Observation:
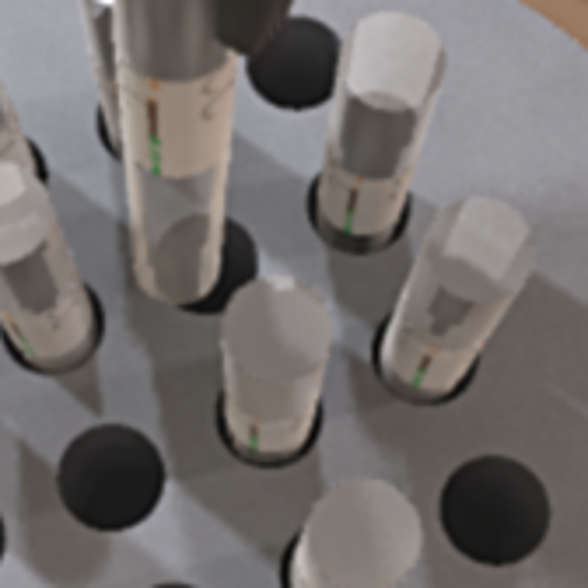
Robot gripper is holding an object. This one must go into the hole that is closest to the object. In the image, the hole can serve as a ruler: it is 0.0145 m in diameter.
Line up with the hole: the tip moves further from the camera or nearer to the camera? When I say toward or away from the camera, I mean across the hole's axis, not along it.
further

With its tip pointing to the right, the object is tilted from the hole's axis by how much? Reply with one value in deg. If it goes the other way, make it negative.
-3

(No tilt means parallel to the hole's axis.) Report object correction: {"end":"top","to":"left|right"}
{"end":"top","to":"left"}

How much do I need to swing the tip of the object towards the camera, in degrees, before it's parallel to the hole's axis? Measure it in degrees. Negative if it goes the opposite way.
-3

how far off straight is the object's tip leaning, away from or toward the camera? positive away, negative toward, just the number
-3°

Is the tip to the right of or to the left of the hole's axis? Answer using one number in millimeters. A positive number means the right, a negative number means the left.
-4.0

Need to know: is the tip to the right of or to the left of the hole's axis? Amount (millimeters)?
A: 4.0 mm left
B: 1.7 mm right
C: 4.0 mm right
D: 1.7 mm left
A
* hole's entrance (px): (206, 263)
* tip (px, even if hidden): (176, 265)
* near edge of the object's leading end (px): (180, 302)
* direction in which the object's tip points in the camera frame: [0.00, 0.30, 0.95]
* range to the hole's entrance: 21.8 cm
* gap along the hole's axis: 8.6 mm
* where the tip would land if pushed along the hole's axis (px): (178, 282)
